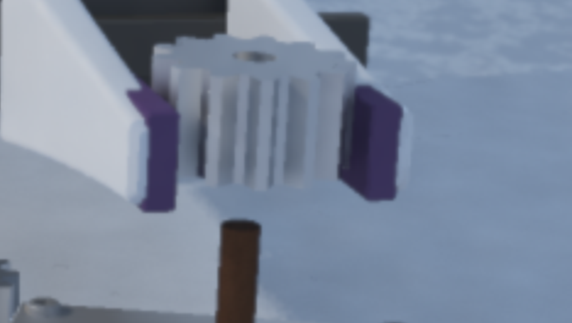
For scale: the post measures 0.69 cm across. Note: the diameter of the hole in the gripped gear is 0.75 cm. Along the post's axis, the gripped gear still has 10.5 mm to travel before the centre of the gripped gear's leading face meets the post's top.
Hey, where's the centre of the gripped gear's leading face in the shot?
(248, 161)
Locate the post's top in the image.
(241, 225)
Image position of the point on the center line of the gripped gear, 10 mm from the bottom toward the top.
(252, 104)
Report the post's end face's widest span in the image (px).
41 px
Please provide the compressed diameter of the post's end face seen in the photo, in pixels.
12 px
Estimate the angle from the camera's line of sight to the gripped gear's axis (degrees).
74.1 degrees
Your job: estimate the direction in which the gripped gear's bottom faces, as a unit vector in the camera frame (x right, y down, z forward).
[-0.08, 0.96, 0.27]
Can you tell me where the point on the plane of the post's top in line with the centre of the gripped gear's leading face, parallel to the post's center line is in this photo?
(245, 221)
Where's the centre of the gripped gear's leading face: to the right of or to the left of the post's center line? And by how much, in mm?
Right, 0.6 mm
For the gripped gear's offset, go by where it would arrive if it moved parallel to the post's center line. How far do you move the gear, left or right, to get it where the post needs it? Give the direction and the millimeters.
0.6 mm left
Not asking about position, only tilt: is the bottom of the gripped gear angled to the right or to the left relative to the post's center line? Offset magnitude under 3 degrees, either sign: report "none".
none
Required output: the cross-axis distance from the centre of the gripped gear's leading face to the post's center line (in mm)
2.5 mm
